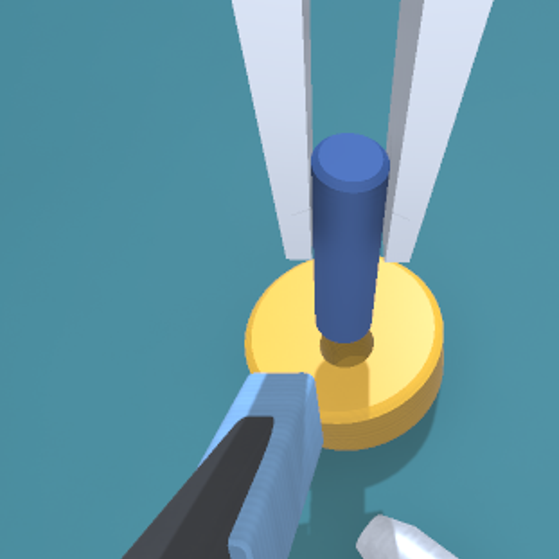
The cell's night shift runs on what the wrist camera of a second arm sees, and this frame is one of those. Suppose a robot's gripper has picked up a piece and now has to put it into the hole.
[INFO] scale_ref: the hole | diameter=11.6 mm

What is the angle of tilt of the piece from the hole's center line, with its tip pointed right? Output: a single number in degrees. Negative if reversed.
-8
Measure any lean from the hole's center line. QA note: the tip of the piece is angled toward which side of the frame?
Left
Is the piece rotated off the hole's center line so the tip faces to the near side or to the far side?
Far side
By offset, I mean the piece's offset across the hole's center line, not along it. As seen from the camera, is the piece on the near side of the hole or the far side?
near
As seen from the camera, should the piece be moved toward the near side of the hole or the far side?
far
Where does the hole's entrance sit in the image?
[346, 343]
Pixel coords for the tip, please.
[343, 321]
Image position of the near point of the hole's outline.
[352, 366]
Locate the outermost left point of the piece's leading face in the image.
[321, 325]
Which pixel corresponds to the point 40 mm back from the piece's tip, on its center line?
[349, 187]
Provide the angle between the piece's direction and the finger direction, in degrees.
0°
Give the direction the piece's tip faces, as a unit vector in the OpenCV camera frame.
[-0.16, 0.47, 0.87]
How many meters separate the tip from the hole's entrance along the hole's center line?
0.010 m
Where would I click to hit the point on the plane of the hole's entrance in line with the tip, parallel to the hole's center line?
[349, 346]
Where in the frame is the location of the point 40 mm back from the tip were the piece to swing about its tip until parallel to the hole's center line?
[309, 181]
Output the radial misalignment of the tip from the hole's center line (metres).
0.001 m
